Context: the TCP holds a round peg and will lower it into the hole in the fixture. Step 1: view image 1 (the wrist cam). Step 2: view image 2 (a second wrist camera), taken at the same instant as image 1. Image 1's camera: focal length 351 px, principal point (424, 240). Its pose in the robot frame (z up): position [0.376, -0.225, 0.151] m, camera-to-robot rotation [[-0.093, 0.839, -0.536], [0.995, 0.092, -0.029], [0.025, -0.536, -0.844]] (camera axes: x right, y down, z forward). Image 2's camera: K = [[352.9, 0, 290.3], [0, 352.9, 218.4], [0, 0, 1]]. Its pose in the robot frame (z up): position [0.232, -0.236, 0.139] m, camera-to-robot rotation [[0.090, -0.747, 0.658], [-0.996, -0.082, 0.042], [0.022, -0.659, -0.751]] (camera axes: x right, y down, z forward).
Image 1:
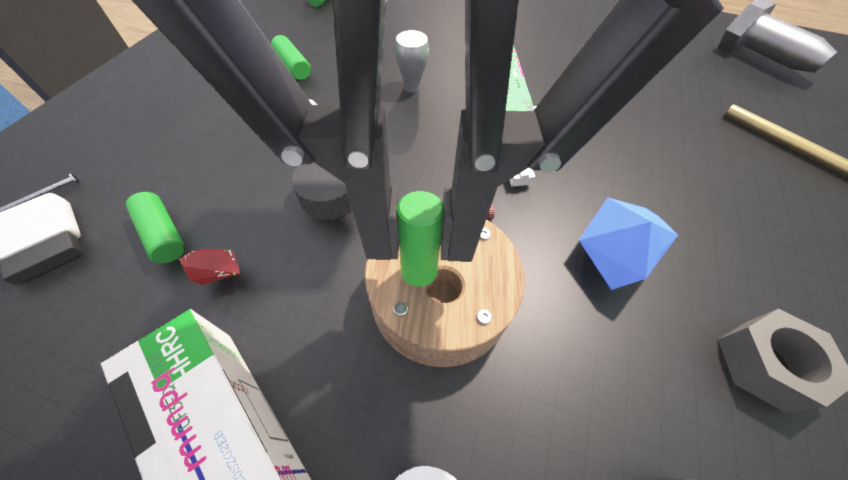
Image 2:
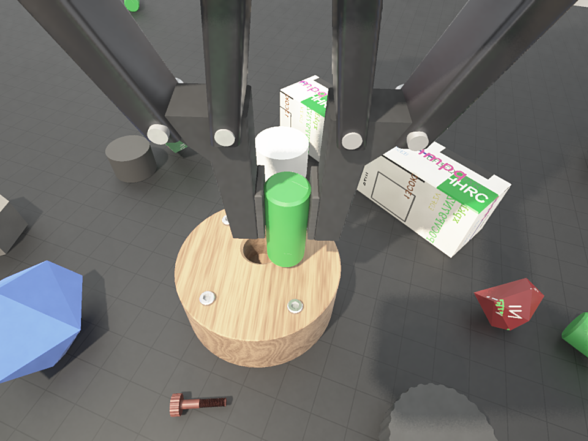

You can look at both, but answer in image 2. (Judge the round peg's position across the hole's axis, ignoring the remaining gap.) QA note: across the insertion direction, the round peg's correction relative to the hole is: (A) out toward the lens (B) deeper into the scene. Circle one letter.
B
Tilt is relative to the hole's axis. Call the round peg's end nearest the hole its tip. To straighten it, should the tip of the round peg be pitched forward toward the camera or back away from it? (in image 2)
The tip should be pitched forward toward the camera.
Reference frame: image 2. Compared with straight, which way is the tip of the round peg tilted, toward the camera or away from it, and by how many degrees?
Away from the camera, 4°
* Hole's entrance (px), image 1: (444, 284)
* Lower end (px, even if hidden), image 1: (419, 271)
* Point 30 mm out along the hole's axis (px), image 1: (450, 244)
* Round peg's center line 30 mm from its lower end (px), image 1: (420, 222)
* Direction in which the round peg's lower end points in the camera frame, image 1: [-0.02, 0.60, 0.80]
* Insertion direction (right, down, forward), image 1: [-0.03, 0.54, 0.84]
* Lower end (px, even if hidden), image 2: (285, 251)
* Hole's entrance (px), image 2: (261, 247)
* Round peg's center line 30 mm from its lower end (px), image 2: (286, 202)
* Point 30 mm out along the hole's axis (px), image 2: (257, 193)
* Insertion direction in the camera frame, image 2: [-0.02, 0.66, 0.75]
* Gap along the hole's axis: 3 mm
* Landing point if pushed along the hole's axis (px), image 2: (285, 255)
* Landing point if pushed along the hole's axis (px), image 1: (418, 274)
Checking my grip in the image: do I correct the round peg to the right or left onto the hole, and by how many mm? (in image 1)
Right, 10 mm
